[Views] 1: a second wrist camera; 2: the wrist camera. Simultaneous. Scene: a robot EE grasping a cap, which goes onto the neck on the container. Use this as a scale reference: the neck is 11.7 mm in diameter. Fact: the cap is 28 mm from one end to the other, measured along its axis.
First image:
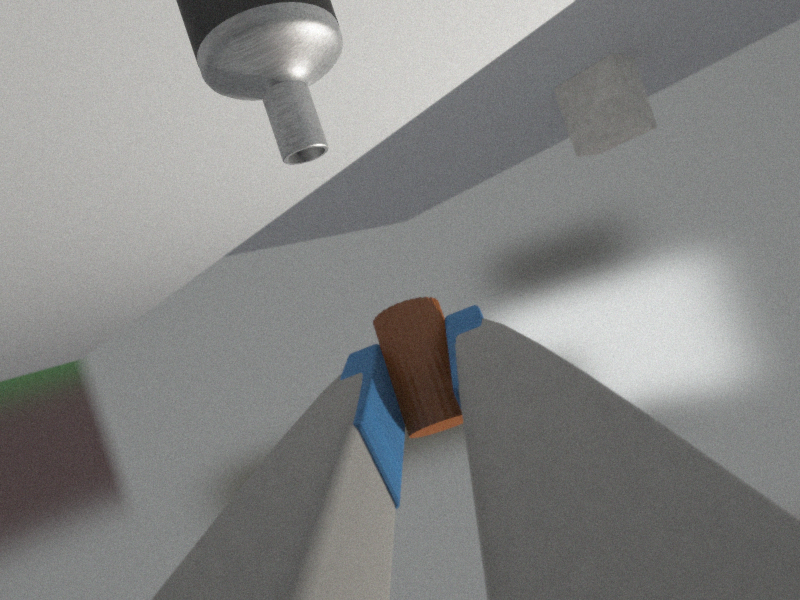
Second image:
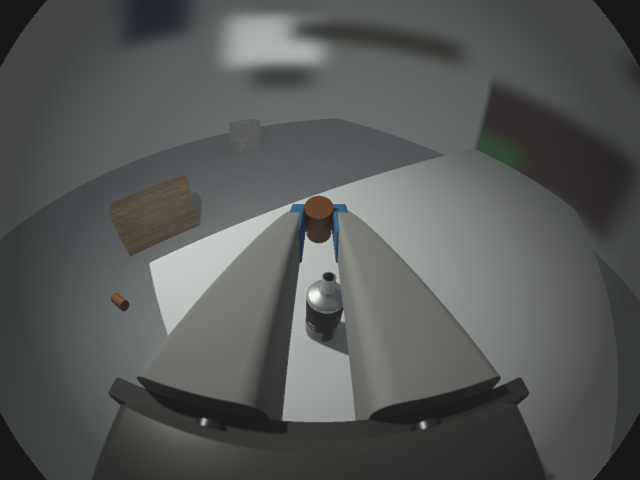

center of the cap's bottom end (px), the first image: [405, 313]
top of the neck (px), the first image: [306, 155]
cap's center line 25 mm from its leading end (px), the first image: [439, 411]
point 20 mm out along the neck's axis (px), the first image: [332, 232]
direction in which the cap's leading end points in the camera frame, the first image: [-0.30, -0.88, 0.36]
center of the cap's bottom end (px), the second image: [318, 232]
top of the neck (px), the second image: [329, 276]
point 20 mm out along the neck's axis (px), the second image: [331, 259]
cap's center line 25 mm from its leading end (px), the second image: [318, 210]
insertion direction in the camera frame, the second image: [-0.06, 0.76, 0.64]
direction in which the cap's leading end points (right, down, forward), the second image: [-0.01, 0.49, 0.87]
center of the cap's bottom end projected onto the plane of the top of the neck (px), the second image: [315, 276]
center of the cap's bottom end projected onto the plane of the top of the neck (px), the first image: [347, 139]

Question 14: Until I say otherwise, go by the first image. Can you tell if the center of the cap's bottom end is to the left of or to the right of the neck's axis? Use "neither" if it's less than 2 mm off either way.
right

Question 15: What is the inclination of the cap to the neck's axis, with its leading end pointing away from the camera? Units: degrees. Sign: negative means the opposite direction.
21

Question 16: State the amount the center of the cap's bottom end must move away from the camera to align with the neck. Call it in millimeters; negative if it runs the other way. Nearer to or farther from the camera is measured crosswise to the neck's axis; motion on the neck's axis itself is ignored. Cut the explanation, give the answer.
2
